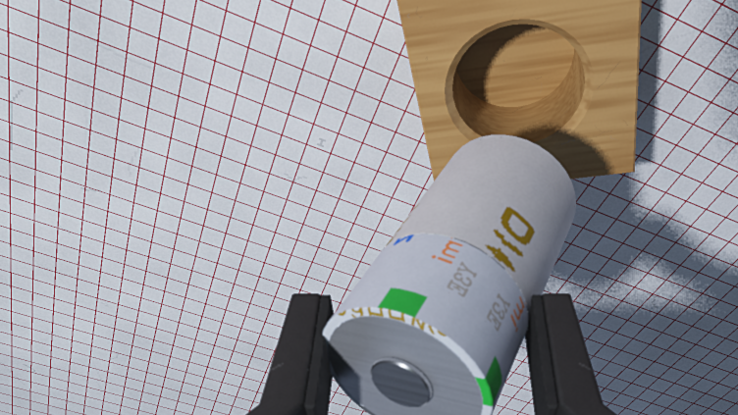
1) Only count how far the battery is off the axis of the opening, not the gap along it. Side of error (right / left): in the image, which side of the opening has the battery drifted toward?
Left
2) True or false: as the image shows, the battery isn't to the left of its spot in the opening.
False
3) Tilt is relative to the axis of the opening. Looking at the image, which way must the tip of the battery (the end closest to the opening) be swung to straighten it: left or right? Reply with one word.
left
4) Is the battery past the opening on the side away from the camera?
Yes
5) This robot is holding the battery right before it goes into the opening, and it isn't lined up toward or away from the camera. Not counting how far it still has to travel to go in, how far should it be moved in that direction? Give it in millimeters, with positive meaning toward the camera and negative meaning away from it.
+13.3 mm
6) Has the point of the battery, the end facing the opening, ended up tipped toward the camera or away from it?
Away from it
